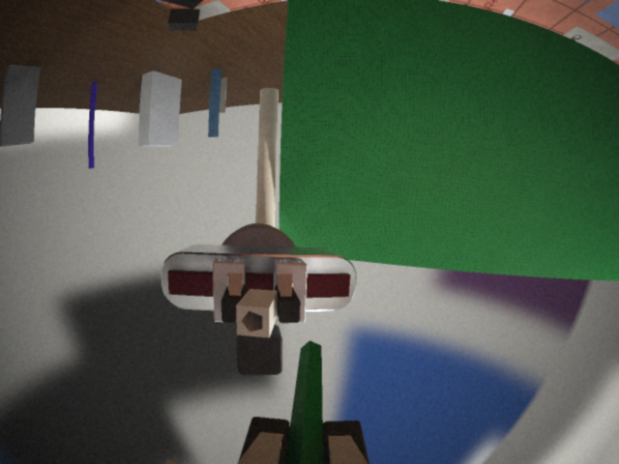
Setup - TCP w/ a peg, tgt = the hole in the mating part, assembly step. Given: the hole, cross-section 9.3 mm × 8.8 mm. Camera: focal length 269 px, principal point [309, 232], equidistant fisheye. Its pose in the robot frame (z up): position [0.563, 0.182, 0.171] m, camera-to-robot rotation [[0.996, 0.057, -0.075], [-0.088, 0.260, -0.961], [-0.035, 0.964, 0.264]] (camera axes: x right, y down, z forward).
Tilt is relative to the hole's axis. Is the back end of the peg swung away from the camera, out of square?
Yes

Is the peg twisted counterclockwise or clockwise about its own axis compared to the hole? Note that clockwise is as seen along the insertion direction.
Clockwise

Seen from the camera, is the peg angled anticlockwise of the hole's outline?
No

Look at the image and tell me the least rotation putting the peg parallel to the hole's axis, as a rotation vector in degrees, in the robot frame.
[-2, 0, -2]

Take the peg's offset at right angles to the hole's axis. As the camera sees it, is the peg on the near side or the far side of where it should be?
the far side

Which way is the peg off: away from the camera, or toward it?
away

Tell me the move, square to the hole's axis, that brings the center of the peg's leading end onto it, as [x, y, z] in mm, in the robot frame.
[-24.1, -0.3, -10.0]

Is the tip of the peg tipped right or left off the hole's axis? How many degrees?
Right, 1°

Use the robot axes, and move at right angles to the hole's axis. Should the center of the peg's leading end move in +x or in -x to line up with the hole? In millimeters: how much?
-x, 24.1 mm

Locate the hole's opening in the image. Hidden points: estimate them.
[252, 321]

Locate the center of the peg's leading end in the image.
[311, 349]

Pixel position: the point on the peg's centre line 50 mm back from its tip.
[306, 441]

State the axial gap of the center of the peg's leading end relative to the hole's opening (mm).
1.2 mm

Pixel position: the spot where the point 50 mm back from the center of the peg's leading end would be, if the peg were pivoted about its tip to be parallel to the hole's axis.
[312, 438]

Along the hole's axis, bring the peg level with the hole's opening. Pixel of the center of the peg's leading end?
[311, 347]

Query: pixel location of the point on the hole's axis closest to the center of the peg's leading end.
[252, 323]
